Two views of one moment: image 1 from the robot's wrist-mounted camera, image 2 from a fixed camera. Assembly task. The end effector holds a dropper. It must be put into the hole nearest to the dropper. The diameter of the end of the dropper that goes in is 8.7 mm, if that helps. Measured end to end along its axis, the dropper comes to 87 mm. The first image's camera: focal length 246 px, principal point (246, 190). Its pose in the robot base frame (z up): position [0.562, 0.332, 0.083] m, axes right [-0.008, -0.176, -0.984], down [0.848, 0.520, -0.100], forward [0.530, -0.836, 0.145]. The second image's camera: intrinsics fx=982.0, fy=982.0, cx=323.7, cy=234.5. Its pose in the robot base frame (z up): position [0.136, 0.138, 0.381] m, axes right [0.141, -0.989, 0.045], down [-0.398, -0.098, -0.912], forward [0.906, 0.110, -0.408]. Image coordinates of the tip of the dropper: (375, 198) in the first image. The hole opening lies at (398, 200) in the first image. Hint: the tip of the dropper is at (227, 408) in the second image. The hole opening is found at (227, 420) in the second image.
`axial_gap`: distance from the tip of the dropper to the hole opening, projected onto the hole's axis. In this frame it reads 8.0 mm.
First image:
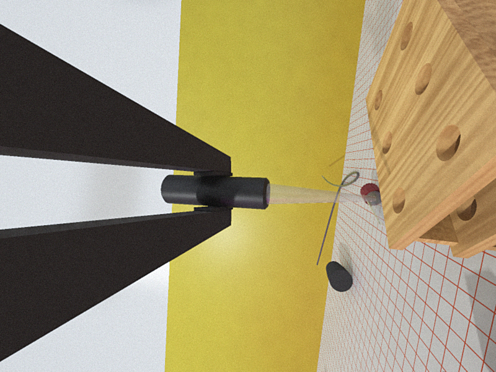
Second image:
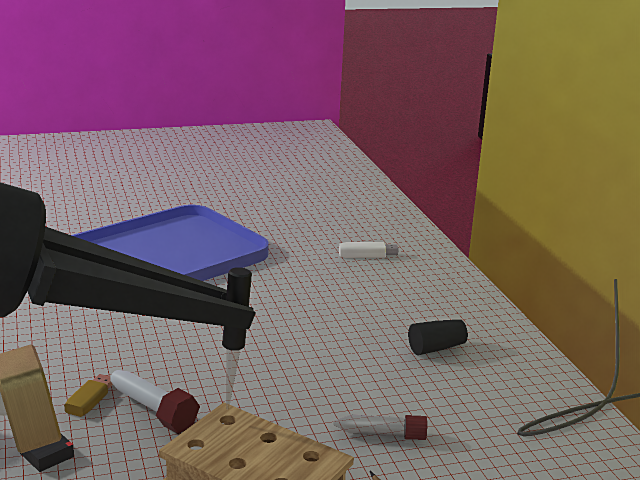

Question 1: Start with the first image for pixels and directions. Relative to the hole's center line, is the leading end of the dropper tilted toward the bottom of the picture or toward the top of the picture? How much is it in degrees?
Up, 3°
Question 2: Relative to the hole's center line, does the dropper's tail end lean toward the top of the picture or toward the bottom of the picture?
Down
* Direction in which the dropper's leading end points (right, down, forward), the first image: [0.97, 0.04, -0.24]
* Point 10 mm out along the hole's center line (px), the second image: (228, 405)
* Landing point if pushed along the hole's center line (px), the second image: (227, 419)
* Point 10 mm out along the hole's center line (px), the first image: (370, 197)
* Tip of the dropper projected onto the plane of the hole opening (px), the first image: (398, 201)
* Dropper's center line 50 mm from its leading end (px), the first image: (246, 192)
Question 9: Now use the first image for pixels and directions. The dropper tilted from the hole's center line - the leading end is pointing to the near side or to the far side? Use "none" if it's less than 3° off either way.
Near side
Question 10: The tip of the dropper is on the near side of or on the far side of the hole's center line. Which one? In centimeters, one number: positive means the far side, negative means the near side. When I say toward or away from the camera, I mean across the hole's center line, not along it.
-0.02
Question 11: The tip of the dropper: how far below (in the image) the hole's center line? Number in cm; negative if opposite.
0.02
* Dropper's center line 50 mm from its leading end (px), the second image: (234, 331)
